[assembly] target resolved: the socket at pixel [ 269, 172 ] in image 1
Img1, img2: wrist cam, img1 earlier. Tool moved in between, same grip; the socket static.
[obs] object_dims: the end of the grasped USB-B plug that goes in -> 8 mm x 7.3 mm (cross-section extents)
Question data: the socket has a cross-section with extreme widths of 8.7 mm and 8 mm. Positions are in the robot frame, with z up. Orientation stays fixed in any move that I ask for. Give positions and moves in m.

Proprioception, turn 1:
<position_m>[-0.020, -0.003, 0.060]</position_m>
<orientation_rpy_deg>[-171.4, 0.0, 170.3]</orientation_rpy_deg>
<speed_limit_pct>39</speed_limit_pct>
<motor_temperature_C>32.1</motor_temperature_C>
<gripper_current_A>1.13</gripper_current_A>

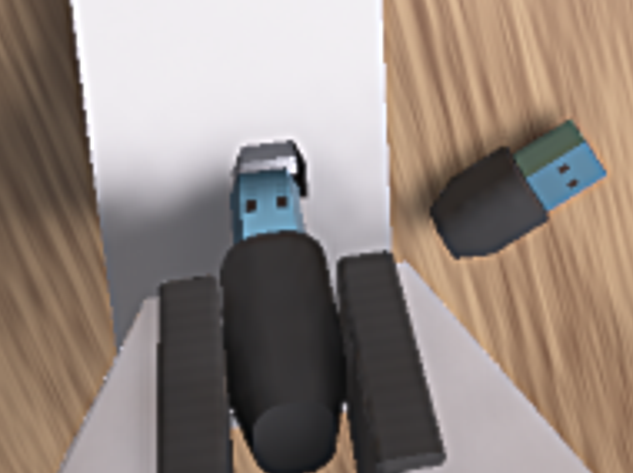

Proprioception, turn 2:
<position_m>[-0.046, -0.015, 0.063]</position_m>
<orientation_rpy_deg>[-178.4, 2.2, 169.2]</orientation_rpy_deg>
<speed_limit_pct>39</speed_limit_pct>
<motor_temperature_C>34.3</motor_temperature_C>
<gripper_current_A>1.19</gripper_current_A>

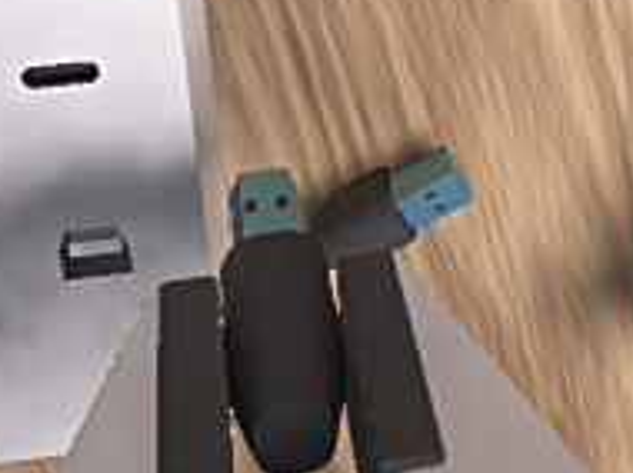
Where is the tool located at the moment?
[-0.046, -0.015, 0.063]
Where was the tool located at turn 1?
[-0.020, -0.003, 0.060]
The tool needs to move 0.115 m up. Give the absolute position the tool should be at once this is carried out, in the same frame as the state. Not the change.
[-0.046, -0.015, 0.178]
